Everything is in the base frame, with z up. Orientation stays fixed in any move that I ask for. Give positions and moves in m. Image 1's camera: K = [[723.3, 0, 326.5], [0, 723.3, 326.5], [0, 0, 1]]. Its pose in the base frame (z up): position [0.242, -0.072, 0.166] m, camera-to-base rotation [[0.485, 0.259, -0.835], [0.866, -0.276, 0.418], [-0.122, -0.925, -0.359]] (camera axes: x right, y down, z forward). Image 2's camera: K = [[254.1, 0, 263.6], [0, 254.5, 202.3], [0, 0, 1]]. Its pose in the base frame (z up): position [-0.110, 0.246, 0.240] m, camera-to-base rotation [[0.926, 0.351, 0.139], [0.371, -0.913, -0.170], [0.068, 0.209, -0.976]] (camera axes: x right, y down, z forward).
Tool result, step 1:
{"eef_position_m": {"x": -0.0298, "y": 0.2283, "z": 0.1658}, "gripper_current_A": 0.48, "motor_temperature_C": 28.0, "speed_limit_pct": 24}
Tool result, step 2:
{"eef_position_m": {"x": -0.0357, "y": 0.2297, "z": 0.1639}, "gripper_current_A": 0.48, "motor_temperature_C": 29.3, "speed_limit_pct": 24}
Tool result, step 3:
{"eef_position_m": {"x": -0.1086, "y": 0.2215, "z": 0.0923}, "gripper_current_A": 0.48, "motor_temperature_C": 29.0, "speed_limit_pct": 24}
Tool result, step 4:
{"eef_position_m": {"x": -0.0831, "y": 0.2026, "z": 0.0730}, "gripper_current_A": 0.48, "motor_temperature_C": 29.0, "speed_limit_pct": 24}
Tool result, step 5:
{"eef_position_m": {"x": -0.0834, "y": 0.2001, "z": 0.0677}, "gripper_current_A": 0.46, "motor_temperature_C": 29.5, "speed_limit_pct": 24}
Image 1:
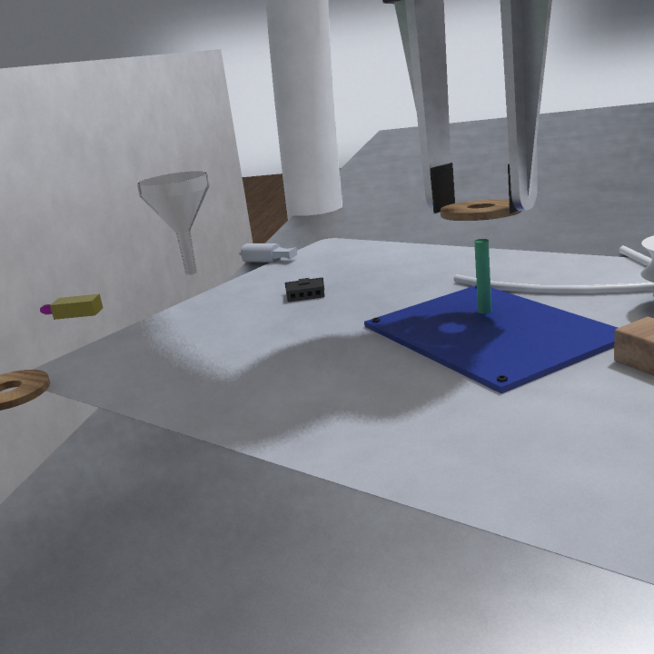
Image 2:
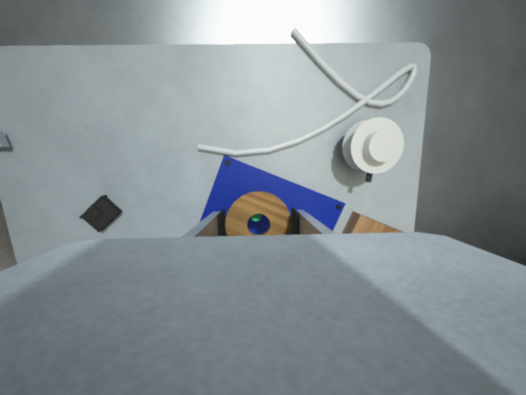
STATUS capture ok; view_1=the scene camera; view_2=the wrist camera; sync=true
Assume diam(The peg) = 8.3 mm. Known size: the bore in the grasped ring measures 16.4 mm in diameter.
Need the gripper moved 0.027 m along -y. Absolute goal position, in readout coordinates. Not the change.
{"x": -0.0834, "y": 0.1731, "z": 0.0677}
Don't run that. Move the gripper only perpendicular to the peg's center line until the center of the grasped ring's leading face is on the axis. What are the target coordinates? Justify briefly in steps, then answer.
Now at {"x": -0.0834, "y": 0.2001, "z": 0.0677}
Move by {"x": -0.0017, "y": 0.0006, "z": 0.0000}
x: -0.0834 - 0.0017 = -0.0851
y: 0.2001 + 0.0006 = 0.2007
z: 0.0677 + 0.0000 = 0.0677
So: {"x": -0.0851, "y": 0.2007, "z": 0.0677}
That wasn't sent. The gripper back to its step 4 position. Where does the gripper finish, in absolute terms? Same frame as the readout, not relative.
{"x": -0.0831, "y": 0.2026, "z": 0.0730}
